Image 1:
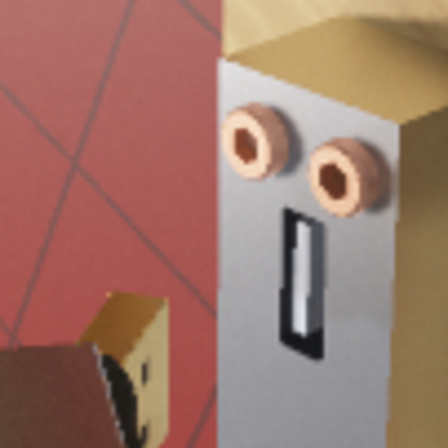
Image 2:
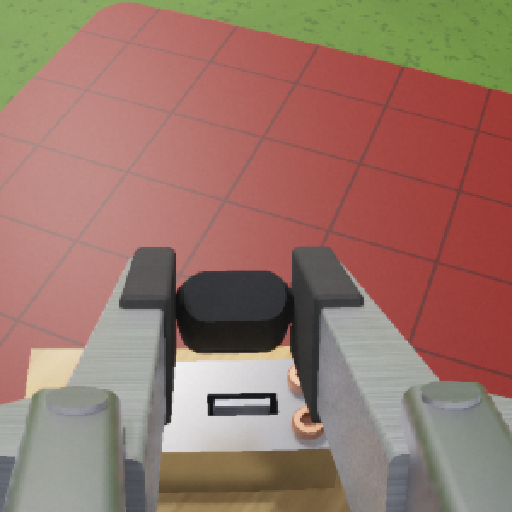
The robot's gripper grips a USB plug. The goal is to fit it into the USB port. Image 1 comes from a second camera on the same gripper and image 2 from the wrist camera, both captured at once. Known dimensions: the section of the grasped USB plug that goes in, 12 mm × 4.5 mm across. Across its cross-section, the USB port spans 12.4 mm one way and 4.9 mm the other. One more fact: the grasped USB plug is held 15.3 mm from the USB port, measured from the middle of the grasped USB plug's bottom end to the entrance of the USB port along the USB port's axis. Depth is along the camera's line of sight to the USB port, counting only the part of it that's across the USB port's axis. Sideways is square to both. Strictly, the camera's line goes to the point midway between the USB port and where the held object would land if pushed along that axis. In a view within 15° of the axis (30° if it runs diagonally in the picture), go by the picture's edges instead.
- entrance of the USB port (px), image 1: (302, 285)
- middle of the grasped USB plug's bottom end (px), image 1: (141, 361)
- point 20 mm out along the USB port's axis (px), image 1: (114, 368)
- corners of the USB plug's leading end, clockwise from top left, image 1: (112, 288), (169, 297), (169, 433), (114, 424)
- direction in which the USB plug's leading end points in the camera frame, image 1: [0.45, -0.36, 0.82]
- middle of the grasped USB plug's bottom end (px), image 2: (232, 340)
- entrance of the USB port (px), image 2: (242, 404)
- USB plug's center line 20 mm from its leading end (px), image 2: (233, 317)
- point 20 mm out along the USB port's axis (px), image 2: (246, 332)
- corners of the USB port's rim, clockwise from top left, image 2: (206, 393), (277, 392), (279, 414), (207, 416)
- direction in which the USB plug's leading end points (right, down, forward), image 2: [0.02, 0.34, 0.94]
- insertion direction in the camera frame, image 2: [0.00, 0.75, 0.66]
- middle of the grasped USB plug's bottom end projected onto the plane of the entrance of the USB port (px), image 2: (230, 393)
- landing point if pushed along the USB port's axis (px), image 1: (281, 299)

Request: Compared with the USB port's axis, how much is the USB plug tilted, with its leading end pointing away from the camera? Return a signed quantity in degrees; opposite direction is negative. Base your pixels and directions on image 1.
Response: 23

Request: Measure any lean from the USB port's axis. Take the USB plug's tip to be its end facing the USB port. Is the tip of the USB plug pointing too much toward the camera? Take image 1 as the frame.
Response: No

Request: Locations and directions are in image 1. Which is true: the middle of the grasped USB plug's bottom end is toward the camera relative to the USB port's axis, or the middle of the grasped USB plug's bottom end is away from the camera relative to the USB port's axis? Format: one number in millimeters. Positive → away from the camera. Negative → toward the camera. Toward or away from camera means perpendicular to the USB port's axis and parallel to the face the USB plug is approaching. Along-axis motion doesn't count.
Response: 3

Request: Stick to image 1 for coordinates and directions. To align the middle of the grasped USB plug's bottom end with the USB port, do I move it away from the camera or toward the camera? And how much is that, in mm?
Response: toward, 3 mm

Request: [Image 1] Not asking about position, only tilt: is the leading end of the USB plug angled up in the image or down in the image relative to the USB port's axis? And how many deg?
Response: up, 18°

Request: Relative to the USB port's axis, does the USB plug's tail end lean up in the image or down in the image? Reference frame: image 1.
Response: down

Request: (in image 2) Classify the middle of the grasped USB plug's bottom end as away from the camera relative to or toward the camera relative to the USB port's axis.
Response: away

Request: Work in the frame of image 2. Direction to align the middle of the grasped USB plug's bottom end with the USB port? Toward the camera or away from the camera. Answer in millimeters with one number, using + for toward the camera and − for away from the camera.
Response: 2
